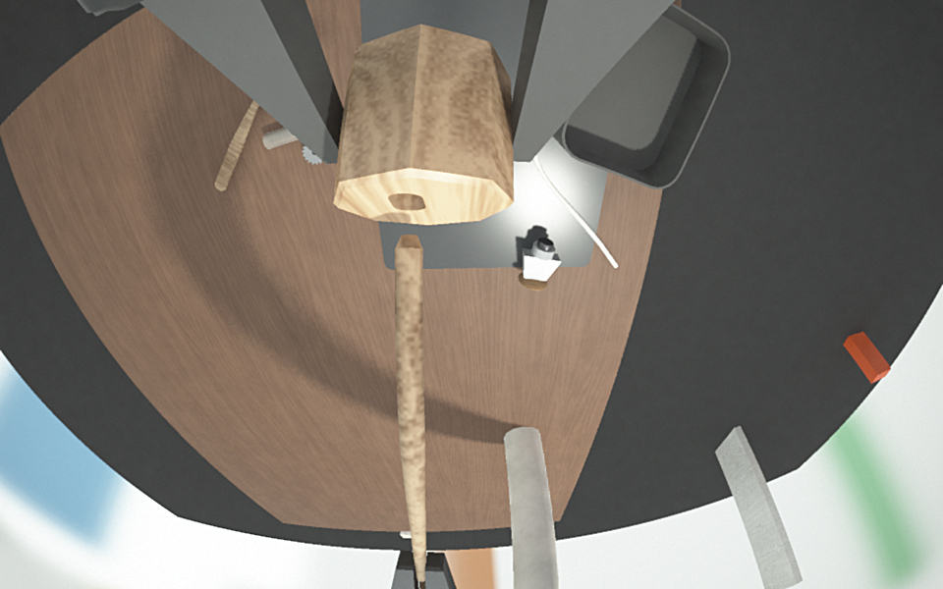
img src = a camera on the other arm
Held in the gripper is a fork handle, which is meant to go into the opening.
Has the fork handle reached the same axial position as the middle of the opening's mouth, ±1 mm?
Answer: No
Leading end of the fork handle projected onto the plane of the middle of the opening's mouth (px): (410, 215)
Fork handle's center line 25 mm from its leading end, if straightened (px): (407, 322)
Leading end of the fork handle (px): (409, 236)
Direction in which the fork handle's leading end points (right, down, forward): [0.00, -1.00, -0.04]
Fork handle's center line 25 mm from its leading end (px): (409, 322)
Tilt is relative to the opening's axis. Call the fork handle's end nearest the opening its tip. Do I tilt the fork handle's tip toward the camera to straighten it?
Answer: No.
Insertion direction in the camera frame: [0.01, -1.00, 0.04]
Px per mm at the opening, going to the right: 3.9
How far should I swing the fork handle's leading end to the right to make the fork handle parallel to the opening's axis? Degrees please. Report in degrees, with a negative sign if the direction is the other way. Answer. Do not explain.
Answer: 1.0
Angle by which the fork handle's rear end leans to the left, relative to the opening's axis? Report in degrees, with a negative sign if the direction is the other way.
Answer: -1.0
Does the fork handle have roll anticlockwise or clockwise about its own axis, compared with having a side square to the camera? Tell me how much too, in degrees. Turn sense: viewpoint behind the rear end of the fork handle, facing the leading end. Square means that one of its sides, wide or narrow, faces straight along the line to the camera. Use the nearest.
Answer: 1.7° anticlockwise
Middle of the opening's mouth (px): (407, 202)
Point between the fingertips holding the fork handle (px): (420, 558)
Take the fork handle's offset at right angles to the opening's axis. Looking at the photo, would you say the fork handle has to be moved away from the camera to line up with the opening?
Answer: No
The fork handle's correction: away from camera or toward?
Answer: Toward the camera.
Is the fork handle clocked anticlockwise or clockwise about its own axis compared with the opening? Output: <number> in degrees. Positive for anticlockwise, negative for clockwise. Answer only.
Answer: -6.1
